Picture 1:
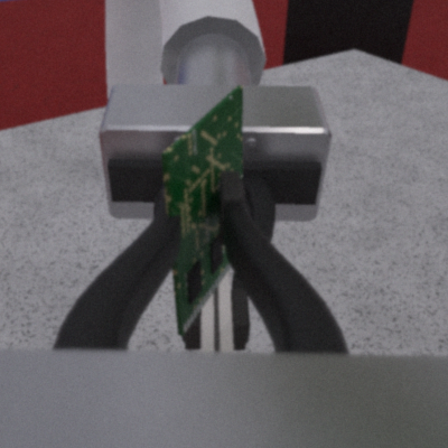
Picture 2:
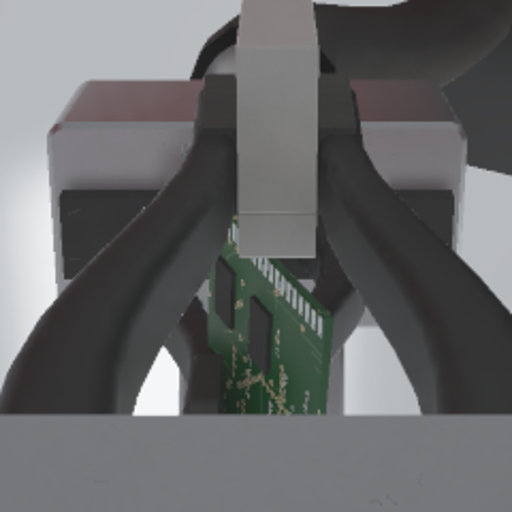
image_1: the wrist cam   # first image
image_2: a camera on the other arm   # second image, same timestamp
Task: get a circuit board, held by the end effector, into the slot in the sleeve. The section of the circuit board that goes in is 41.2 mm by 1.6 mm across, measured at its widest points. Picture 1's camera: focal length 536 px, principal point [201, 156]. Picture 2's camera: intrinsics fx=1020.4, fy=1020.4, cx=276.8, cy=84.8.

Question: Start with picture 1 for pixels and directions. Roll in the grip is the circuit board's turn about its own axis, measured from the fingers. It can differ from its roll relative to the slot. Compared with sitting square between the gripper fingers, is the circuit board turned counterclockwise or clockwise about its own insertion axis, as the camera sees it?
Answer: Clockwise

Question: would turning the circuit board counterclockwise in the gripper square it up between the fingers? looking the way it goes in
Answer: yes

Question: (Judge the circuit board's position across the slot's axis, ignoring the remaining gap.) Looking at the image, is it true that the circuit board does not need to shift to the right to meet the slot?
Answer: No

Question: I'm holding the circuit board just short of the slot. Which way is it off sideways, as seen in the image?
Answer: Left.

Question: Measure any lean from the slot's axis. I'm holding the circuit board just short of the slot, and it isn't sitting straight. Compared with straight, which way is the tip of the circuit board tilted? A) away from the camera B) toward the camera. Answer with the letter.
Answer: A

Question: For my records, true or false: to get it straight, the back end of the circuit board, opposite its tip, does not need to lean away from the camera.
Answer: False

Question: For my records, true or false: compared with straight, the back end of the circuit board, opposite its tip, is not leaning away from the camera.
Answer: True

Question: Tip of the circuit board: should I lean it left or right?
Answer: Left.

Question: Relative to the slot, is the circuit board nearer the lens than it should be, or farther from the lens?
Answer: Nearer

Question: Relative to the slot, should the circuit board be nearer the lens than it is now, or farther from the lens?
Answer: Farther

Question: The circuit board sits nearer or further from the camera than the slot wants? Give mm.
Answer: Nearer, 3.8 mm.

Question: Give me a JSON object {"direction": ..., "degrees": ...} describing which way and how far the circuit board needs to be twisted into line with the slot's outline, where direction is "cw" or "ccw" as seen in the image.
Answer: {"direction": "ccw", "degrees": 29}

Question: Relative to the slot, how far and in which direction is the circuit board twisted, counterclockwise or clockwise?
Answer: It's twisted 29° clockwise.

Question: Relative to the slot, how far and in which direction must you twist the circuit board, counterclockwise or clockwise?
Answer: Twist it 29° counterclockwise.
